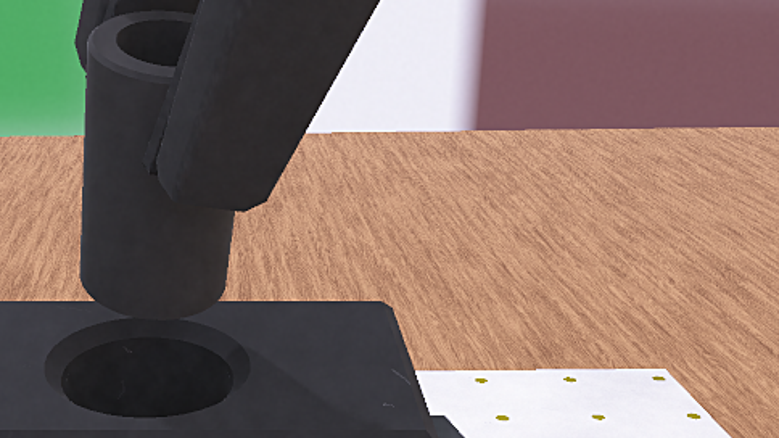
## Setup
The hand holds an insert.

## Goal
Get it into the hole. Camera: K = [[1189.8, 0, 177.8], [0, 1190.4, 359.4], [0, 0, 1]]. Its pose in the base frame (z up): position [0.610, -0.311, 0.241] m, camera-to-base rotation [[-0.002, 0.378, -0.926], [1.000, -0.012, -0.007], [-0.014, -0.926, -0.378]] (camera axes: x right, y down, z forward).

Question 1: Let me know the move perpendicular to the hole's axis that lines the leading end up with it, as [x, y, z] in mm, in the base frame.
[5.0, -0.6, -0.6]

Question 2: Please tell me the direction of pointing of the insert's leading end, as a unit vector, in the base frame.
[-0.28, -0.09, -0.96]

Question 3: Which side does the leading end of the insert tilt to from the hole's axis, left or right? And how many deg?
4° left

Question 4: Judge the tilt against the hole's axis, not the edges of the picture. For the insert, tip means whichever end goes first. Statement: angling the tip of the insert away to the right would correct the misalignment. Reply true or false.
true

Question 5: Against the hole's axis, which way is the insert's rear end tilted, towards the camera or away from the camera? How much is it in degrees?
10° towards

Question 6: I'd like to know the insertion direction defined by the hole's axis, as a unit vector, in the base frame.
[-0.12, -0.01, -0.99]

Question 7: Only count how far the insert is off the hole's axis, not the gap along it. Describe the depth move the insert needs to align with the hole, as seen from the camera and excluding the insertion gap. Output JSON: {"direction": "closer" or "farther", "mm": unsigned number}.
{"direction": "closer", "mm": 5.0}
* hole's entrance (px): [147, 363]
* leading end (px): [153, 276]
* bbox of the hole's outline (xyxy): [60, 324, 233, 408]
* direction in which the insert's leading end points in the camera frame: [-0.08, 0.78, 0.62]
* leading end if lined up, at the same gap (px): [146, 298]
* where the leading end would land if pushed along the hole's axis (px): [153, 339]
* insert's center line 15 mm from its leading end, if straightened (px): [151, 130]
